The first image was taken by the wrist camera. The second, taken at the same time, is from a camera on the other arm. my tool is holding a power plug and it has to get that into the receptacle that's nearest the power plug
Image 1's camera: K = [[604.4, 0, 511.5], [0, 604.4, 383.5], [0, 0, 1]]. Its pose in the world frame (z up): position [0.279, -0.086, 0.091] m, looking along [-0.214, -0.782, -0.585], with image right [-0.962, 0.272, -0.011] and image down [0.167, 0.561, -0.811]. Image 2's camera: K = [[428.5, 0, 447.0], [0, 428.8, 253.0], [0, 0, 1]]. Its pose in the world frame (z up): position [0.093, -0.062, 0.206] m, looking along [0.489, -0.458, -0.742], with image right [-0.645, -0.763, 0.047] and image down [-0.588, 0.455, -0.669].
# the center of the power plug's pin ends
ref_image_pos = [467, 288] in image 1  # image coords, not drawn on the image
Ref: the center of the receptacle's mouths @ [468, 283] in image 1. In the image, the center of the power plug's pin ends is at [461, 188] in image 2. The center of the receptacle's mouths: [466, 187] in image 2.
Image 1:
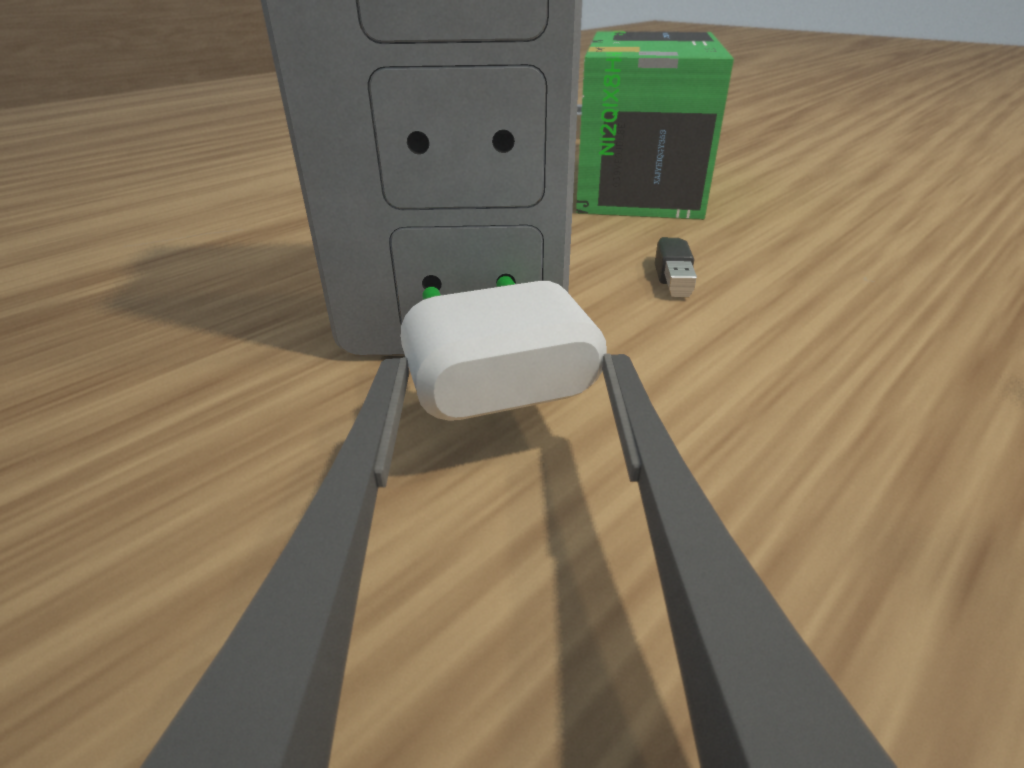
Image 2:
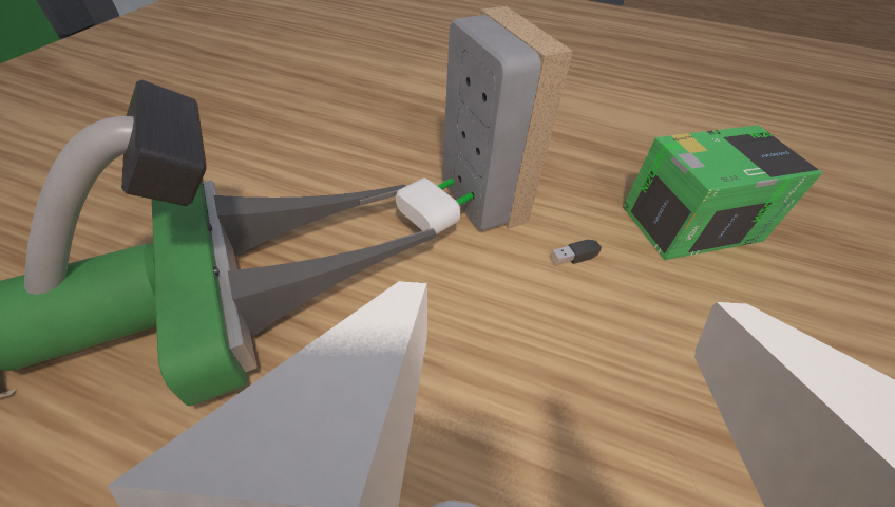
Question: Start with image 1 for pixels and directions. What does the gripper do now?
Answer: Tilt the power plug's tail end 16 degrees to the left and 3 degrees away from the viewer, pivoting on its tip. Then guide it straight in.
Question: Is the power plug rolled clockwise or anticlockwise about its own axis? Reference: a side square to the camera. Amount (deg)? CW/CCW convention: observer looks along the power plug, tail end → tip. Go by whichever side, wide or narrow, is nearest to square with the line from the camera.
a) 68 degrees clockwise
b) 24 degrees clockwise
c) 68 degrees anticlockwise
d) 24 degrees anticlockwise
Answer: b
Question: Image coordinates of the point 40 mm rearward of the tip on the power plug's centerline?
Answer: [515, 373]
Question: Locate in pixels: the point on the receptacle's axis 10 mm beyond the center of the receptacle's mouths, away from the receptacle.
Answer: [467, 301]
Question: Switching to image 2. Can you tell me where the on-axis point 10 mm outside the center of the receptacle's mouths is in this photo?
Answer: [452, 190]
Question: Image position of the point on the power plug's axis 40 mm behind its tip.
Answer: [415, 212]
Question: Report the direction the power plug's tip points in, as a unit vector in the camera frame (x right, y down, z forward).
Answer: [0.74, -0.46, 0.48]
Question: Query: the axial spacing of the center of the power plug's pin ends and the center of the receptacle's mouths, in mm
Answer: 3.3 mm
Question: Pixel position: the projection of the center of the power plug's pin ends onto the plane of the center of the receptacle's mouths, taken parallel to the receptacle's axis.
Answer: [466, 186]
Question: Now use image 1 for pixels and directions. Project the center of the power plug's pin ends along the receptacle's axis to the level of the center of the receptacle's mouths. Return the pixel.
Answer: [468, 282]
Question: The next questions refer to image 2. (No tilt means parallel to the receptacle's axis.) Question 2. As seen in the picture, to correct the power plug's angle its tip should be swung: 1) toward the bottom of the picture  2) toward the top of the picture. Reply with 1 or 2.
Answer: 1
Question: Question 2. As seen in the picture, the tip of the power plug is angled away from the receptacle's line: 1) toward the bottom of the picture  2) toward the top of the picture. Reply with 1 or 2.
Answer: 2
